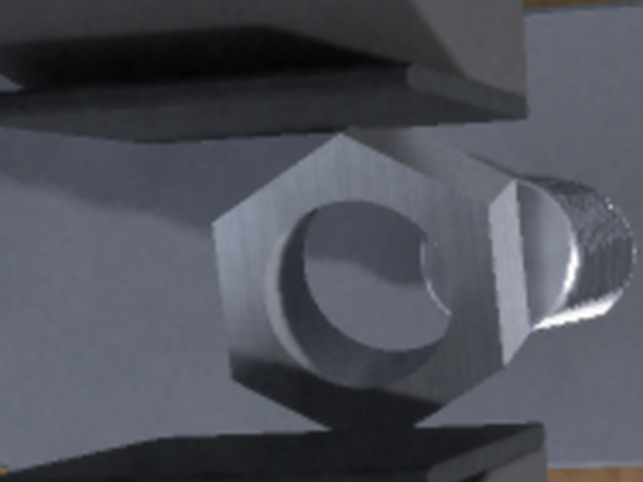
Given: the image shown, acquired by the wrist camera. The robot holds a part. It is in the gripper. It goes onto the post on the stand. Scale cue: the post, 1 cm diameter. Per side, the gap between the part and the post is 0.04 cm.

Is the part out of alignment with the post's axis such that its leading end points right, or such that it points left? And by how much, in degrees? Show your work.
Leading end at (391, 262)
10 mm back along its center line: (351, 301)
If it were straight, that would be at (344, 263)
The difference has a component of 5.2 px right
At about 17.22 px/mm, that's 5.2 / 17.22 = 0.3 mm
Its back end leans asin(0.3 / 10) = 2° that way, so its leading end points left
Answer: 2 degrees left

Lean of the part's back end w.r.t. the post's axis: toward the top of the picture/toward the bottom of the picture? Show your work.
Leading end at (391, 262)
10 mm back along its center line: (351, 301)
If it were straight, that would be at (344, 263)
The difference has a component of 37.6 px toward the bottom of the picture
At about 17.91 px/mm, that's 37.6 / 17.91 = 2.1 mm
Its back end leans asin(2.1 / 10) = 12° that way, so its leading end points toward the top of the picture
Answer: down

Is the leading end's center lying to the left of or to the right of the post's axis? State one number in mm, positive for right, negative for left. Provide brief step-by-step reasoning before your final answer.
Leading end at (391, 262), post at (496, 255)
Gap along the axis ≈ 2.9 mm
Pushed straight on, it lands at (404, 261)
Its miss has a component of 92.8 px left
Scale that way ≈ 16.09 px/mm
Offset = 92.8 / 16.09 = 5.8 mm
Answer: -5.8

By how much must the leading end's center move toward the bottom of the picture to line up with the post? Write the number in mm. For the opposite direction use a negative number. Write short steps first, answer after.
Leading end at (391, 262), post at (496, 255)
Gap along the axis ≈ 2.9 mm
Pushed straight on, it lands at (404, 261)
Its miss has a component of 6.9 px toward the bottom of the picture
Scale that way ≈ 16.56 px/mm
Offset = 6.9 / 16.56 = 0.4 mm
Answer: -0.4
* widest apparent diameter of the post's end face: 159 px
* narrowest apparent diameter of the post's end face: 154 px
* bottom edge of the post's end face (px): (496, 334)
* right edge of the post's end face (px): (575, 255)
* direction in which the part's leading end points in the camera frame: [0.22, -0.21, 0.95]
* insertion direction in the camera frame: [0.25, 0.00, 0.97]
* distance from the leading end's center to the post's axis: 5.8 mm
